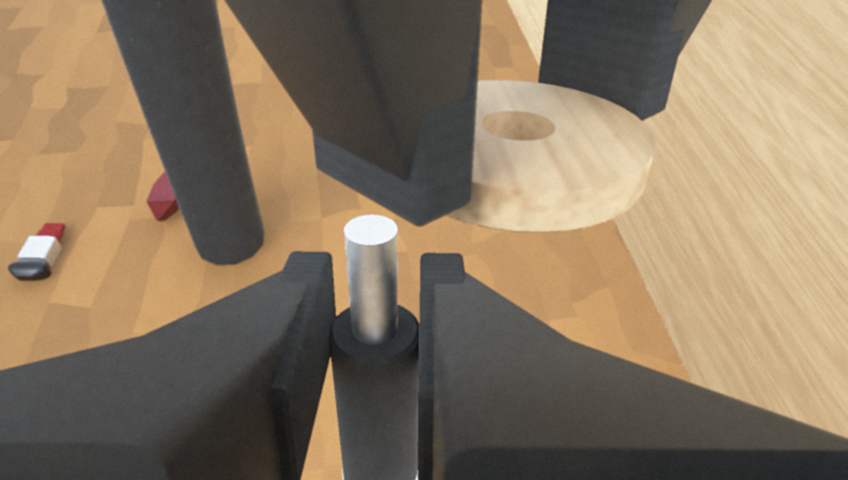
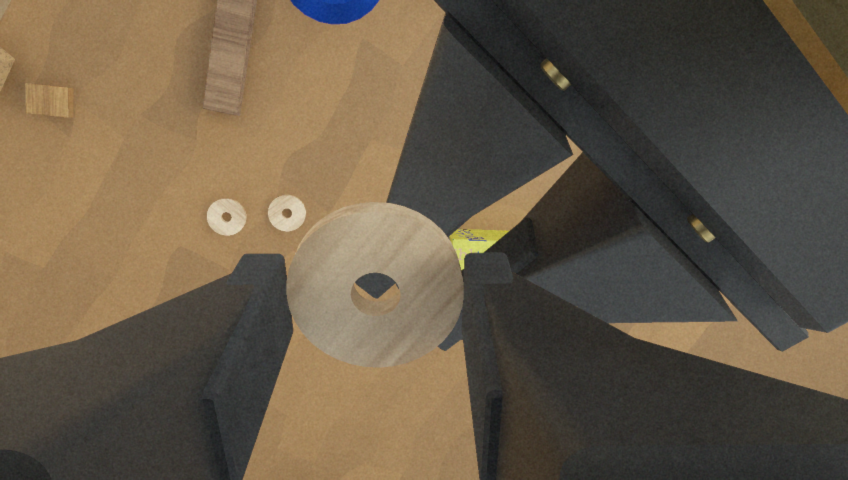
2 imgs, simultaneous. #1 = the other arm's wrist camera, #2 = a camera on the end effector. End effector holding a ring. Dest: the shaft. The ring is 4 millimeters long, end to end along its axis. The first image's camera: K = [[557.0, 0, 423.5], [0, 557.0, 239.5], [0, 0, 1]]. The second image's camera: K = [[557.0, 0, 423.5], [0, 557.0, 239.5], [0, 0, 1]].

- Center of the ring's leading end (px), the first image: (513, 163)
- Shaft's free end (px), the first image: (370, 229)
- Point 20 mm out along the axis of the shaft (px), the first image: (364, 63)
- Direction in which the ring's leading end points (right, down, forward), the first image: [-0.02, 0.82, 0.58]
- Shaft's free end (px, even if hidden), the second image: (426, 318)
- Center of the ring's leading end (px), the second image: (377, 280)
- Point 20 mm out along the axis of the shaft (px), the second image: (430, 391)
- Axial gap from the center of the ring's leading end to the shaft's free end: 11.8 mm
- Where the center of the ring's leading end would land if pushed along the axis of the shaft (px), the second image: (381, 247)
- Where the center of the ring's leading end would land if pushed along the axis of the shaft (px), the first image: (501, 257)
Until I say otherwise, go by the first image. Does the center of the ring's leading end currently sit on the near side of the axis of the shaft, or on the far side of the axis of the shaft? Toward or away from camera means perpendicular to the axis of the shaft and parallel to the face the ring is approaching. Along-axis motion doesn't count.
Near side
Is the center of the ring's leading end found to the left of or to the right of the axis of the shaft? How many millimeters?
15.4 mm right
